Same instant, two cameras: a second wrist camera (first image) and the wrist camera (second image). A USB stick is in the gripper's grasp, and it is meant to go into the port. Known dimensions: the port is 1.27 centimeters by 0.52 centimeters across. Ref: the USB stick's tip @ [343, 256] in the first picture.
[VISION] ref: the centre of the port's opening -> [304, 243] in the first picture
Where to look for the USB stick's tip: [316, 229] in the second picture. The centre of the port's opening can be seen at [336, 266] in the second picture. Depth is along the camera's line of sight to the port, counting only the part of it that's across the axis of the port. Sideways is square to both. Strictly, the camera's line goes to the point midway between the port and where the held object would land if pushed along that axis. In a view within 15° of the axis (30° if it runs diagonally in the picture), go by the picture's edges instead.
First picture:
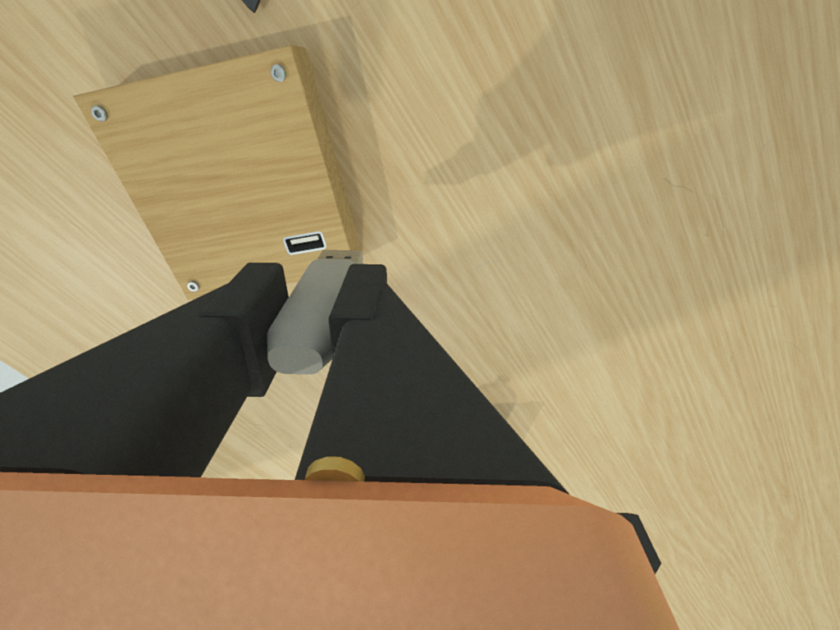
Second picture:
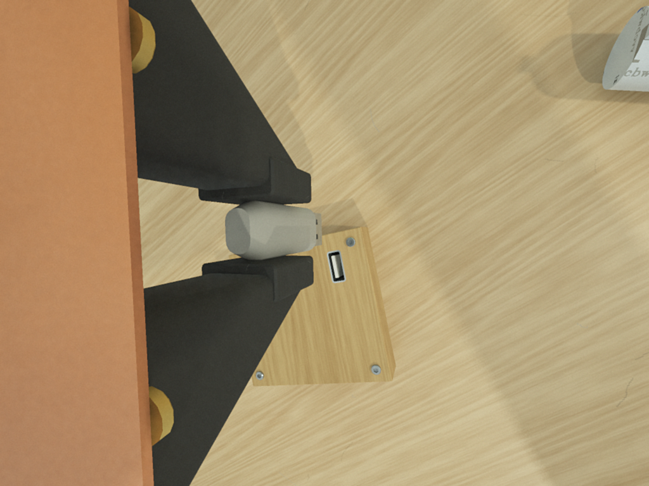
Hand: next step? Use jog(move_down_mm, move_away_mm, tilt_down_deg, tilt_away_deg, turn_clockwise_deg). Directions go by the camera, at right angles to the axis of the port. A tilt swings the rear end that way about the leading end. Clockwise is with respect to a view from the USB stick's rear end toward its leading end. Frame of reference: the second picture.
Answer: jog(16.3, 0.1, -1, -1, -11)
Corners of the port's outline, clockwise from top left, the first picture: [284, 239], [320, 232], [325, 247], [289, 253]
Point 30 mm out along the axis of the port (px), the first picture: [277, 284]
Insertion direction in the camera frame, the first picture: [0.01, -0.53, 0.85]
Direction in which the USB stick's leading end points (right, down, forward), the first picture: [0.03, -0.52, 0.85]
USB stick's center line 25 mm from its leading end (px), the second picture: [287, 230]
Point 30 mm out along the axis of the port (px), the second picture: [310, 276]
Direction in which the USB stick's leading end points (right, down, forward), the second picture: [0.34, -0.05, 0.94]
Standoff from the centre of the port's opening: 16.9 mm
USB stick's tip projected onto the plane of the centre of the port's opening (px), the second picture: [330, 229]
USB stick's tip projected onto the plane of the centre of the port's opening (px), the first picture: [351, 236]

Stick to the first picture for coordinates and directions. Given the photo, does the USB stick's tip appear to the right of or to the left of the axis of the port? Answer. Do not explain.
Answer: Right
